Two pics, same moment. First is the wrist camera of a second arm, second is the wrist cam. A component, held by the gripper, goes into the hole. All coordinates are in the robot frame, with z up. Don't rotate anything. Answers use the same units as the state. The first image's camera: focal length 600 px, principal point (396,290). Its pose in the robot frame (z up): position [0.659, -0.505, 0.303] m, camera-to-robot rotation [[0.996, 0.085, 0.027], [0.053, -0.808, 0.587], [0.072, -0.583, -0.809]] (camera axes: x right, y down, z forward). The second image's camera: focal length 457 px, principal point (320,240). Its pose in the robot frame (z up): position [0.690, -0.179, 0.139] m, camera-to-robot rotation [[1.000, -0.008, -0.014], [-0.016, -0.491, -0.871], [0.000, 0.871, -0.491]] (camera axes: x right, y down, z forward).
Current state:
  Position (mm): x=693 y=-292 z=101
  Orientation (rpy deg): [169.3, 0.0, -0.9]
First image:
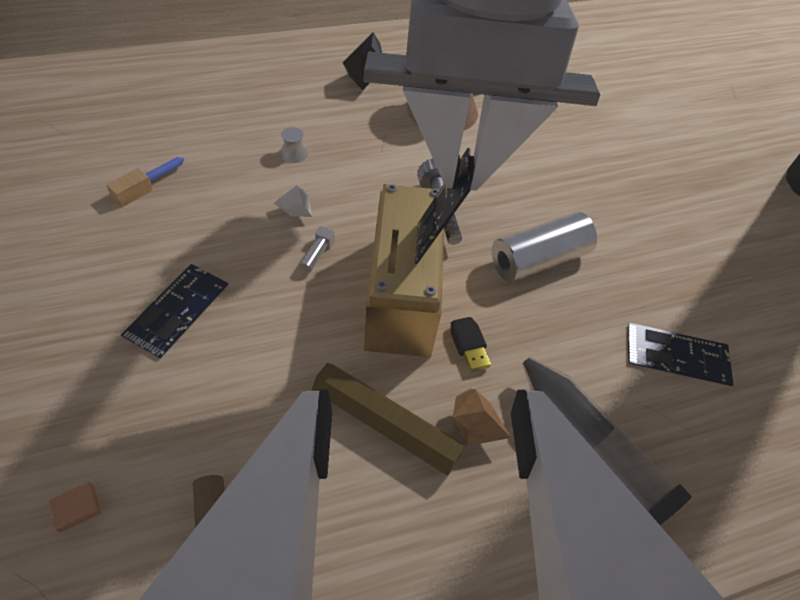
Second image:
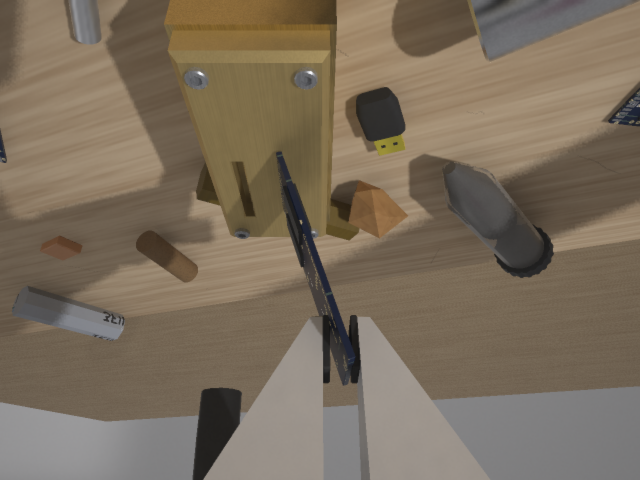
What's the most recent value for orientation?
[169.3, 0.0, -0.9]

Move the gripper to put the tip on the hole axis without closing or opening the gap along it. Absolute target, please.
x=680 y=-298 z=101
